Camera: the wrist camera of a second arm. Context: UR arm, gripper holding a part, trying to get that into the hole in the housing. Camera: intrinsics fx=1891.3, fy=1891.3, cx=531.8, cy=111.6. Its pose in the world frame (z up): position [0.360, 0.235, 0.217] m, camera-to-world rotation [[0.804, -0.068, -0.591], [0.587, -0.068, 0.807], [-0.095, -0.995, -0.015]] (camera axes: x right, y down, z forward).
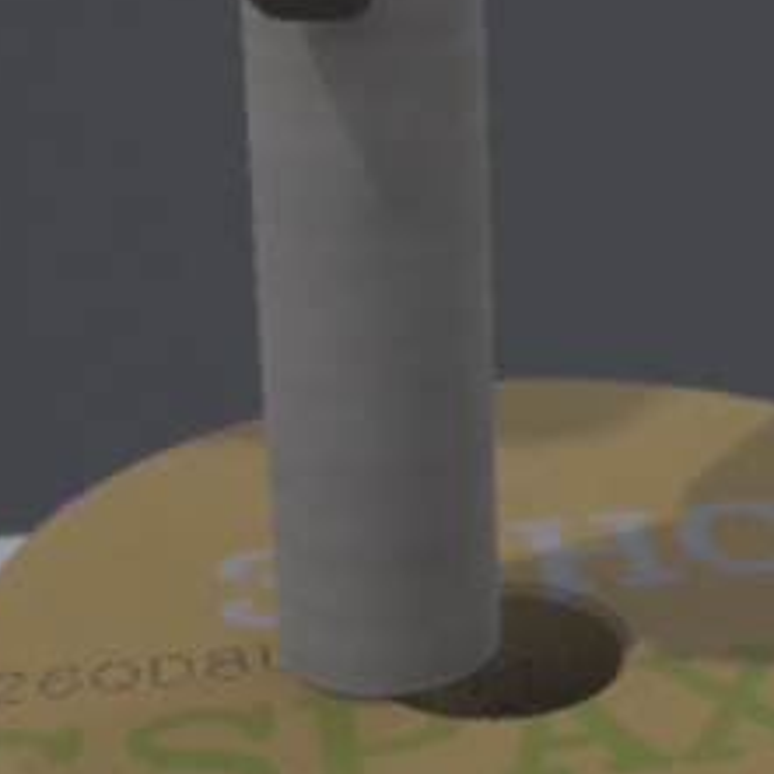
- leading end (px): (389, 637)
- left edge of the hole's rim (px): (366, 652)
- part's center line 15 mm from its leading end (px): (377, 339)
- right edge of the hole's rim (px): (622, 639)
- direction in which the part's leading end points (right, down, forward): [0.02, 0.97, 0.22]

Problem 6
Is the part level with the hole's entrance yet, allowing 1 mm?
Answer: yes
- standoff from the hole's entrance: 0 mm
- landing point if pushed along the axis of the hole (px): (389, 646)
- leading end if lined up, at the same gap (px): (495, 636)

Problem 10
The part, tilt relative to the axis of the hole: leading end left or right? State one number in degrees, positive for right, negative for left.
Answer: 0

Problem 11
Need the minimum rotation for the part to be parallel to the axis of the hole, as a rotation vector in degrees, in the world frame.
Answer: [0, 0, 0]

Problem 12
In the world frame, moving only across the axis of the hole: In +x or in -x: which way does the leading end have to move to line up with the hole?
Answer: +x

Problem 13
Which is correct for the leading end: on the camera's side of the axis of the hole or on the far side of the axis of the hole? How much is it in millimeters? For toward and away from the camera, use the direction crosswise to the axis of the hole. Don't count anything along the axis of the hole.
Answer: 0 mm

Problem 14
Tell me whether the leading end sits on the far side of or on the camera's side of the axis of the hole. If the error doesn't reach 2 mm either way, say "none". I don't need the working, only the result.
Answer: none

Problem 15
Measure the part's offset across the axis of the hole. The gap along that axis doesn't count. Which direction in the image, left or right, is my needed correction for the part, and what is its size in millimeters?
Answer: Right, 5 mm

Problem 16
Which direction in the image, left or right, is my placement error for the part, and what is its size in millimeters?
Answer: Left, 5 mm

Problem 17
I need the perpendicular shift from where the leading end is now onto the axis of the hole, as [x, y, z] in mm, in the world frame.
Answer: [4.2, 2.8, -0.4]

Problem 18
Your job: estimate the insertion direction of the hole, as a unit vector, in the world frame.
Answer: [-0.18, 0.13, -0.98]
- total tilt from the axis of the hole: 0°
